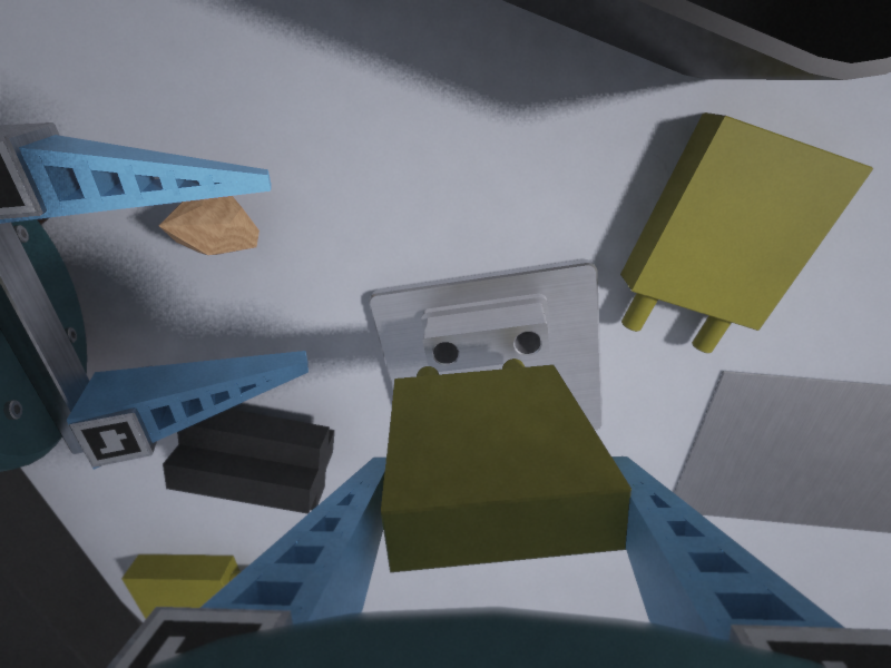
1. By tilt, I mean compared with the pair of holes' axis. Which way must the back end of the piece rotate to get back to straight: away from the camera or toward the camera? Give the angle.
Away from the camera, 7°
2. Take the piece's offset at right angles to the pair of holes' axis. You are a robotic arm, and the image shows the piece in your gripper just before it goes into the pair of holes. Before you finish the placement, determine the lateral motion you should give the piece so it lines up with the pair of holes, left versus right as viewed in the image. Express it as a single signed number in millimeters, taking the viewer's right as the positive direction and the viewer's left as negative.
+4.9 mm
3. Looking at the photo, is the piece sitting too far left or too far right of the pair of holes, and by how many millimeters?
Too far left, 4.9 mm
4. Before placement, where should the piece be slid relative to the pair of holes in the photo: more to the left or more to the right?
It should be slid more to the right.
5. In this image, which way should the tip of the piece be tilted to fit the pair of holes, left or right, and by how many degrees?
Right, 7 degrees
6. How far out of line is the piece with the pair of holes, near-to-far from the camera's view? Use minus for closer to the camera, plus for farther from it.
+3.7 mm
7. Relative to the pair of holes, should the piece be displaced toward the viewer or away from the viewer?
Toward the viewer
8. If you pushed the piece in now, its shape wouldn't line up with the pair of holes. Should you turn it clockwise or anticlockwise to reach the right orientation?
Turn it anticlockwise.
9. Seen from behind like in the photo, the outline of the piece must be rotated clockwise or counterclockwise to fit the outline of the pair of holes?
counterclockwise
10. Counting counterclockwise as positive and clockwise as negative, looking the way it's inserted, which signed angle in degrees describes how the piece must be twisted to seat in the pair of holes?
6°
